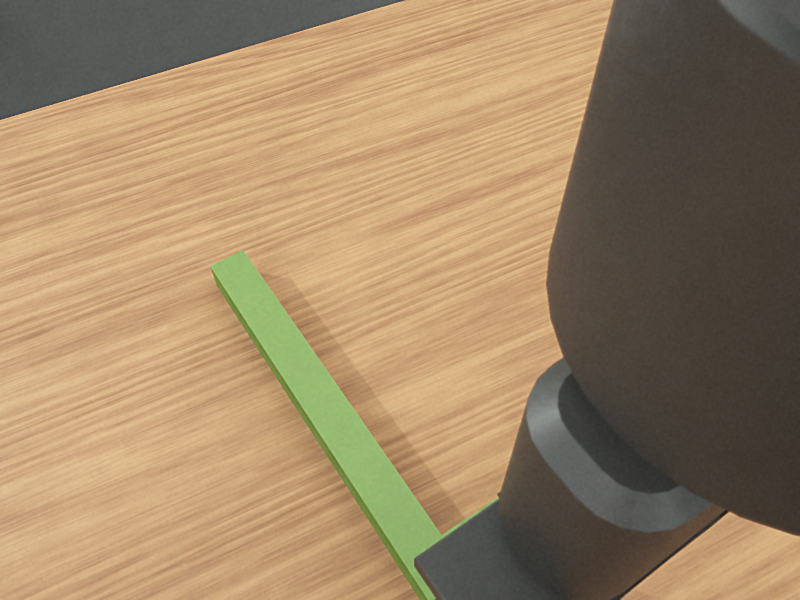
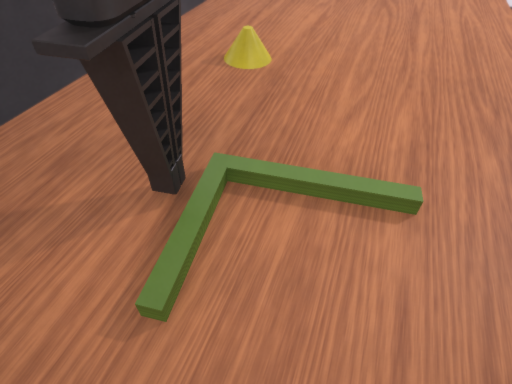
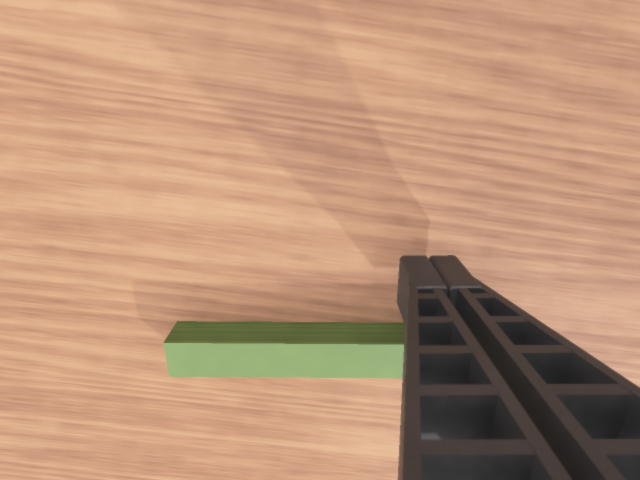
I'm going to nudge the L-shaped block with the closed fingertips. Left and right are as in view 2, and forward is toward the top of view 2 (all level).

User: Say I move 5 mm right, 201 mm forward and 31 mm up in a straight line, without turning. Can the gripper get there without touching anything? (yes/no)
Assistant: yes
